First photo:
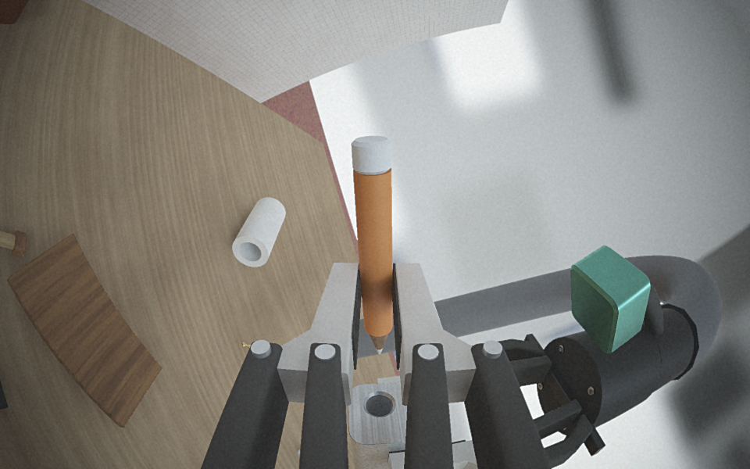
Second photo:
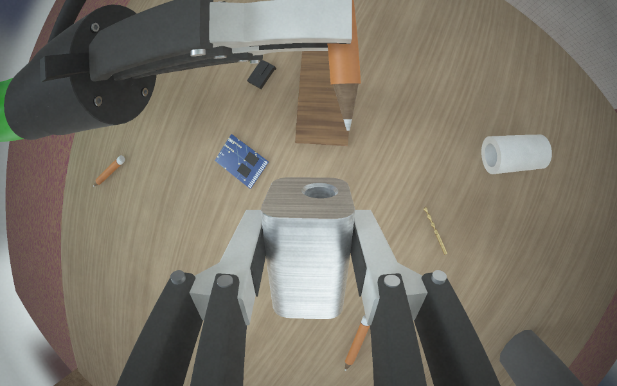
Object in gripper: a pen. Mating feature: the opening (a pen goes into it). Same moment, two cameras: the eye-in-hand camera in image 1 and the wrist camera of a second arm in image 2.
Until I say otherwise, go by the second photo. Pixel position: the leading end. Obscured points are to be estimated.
(348, 130)

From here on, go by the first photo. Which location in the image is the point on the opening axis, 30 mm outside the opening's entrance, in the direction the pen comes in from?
(379, 363)

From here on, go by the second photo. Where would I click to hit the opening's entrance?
(319, 190)

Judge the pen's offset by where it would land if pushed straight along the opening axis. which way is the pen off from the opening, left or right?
right

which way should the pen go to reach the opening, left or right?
left

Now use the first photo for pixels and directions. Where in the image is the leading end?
(379, 353)

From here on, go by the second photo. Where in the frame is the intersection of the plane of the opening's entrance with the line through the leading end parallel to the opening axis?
(344, 191)

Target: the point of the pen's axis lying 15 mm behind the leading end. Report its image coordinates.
(346, 90)

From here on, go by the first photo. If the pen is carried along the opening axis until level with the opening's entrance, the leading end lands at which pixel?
(379, 386)

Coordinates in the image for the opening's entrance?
(379, 403)

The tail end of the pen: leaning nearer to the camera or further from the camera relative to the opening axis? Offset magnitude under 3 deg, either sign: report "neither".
nearer
